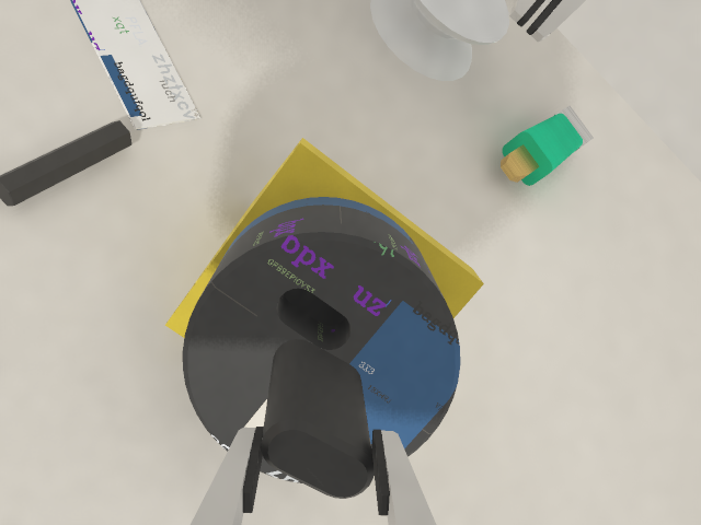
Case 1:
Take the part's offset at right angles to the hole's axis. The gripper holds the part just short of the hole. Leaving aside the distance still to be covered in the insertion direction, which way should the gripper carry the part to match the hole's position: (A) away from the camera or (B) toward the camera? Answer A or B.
B
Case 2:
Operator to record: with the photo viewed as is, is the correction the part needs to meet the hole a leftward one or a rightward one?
Leftward
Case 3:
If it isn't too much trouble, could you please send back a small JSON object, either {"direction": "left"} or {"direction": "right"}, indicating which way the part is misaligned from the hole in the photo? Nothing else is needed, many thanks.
{"direction": "right"}
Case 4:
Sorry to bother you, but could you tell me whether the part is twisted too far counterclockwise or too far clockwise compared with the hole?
Counterclockwise
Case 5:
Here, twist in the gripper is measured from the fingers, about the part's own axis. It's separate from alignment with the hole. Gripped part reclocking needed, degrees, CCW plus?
+30°
